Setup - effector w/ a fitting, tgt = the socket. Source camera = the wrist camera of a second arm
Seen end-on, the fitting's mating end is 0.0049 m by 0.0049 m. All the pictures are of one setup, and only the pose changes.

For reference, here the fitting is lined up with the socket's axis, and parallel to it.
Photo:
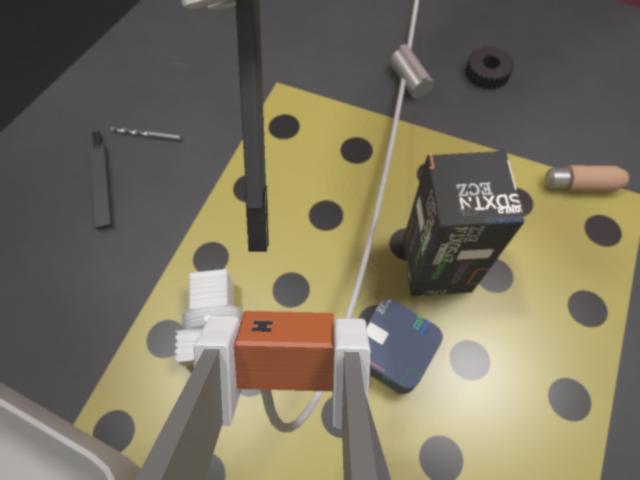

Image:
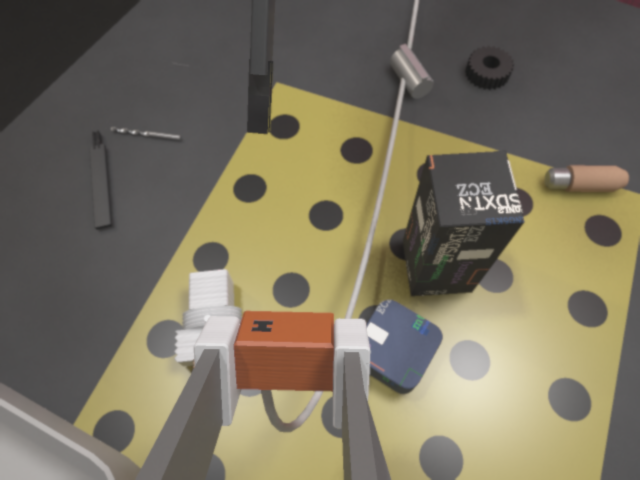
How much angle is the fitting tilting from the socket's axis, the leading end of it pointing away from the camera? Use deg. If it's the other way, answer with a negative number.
-3
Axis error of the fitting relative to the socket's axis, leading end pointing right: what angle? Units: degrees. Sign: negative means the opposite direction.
-5
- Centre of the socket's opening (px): (262, 325)

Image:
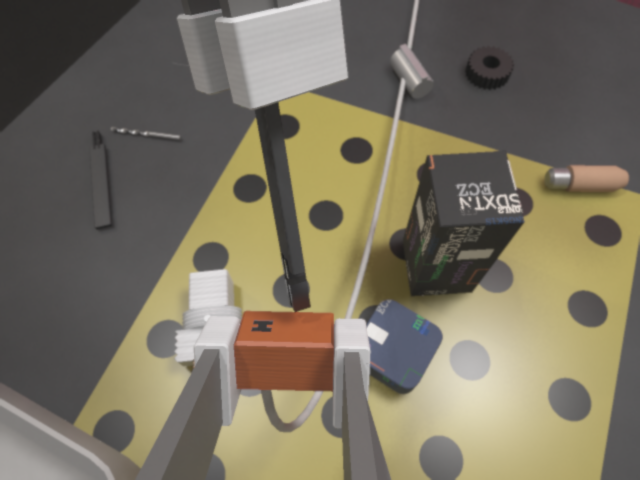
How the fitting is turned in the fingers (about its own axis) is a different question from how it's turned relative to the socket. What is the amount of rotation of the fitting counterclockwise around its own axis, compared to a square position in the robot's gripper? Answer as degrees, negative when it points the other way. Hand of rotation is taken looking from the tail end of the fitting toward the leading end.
-14
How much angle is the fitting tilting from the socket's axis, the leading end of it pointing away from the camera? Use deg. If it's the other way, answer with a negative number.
1
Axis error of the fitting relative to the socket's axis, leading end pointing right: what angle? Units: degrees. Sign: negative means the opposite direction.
8
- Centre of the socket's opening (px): (262, 325)

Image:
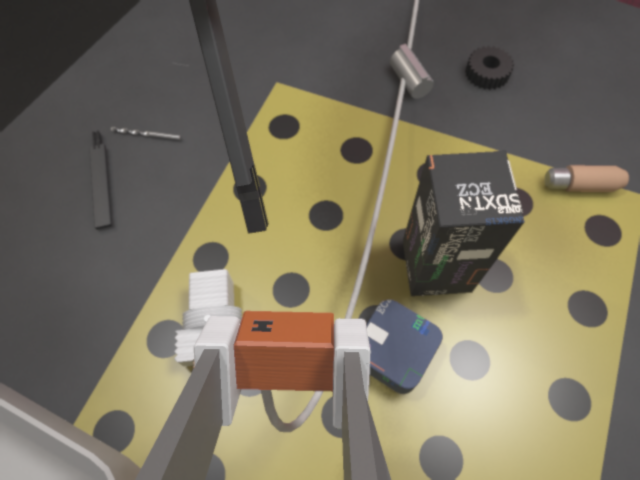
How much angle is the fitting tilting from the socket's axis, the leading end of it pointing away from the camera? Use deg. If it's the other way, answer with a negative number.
-5
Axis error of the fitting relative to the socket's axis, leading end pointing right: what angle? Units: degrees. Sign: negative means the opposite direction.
11
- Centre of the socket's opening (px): (262, 325)

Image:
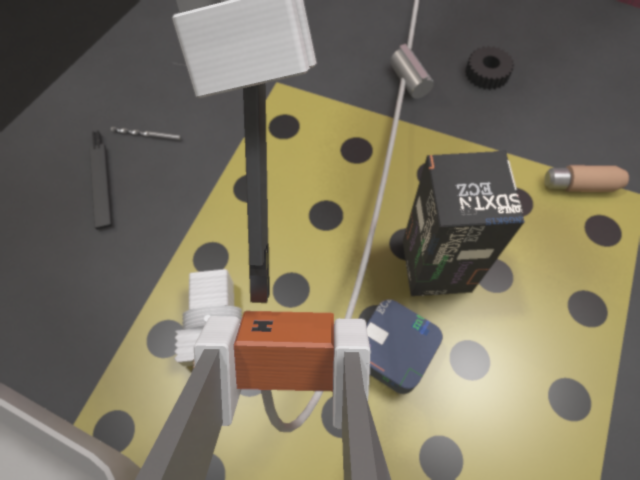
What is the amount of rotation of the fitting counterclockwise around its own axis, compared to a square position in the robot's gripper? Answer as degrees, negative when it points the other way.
0
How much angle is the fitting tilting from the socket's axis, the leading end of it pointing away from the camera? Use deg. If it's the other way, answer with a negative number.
-1
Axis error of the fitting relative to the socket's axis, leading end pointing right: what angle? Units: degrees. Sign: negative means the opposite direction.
-1
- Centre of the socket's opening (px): (262, 325)

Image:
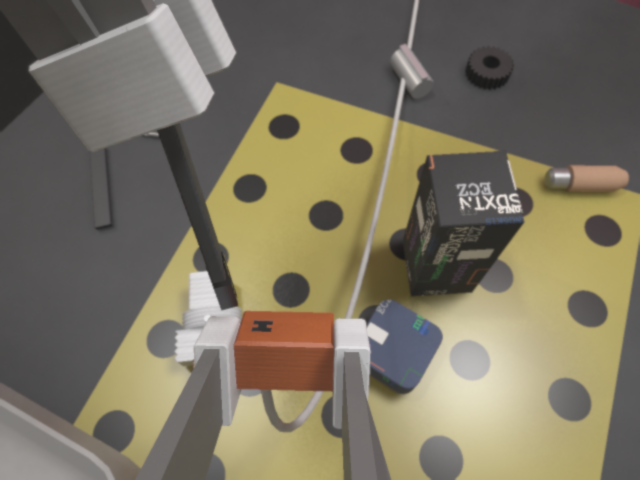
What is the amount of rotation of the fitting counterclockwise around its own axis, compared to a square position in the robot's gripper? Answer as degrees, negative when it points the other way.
18
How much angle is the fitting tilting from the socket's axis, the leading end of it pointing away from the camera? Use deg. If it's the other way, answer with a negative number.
15
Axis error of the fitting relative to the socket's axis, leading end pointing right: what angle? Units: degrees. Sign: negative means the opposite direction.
10
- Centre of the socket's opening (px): (262, 325)

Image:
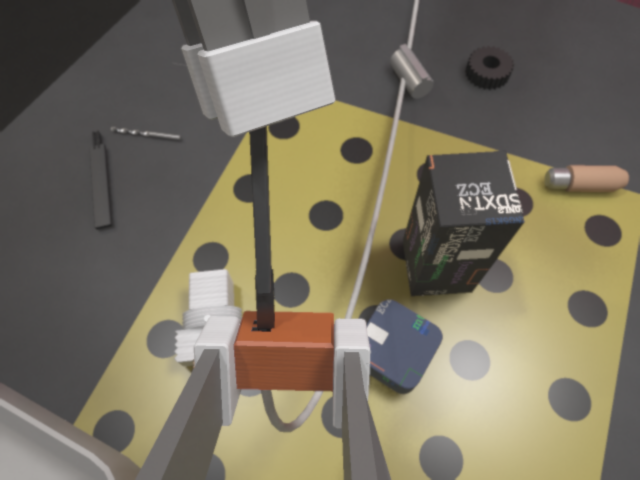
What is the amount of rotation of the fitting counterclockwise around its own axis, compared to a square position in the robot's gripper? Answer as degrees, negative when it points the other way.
-20
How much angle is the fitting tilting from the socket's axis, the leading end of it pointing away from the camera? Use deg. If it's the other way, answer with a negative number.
0
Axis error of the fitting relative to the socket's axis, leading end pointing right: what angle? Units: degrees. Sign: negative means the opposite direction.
0
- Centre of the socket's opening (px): (262, 325)

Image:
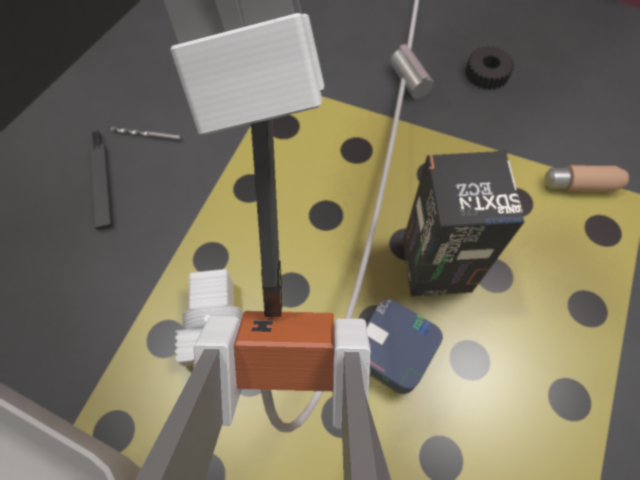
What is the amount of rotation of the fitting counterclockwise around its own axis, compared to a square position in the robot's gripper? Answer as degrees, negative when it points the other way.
0
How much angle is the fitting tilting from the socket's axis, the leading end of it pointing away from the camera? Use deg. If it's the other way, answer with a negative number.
8
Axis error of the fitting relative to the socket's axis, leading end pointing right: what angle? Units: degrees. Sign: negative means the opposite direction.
1
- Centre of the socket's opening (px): (262, 325)
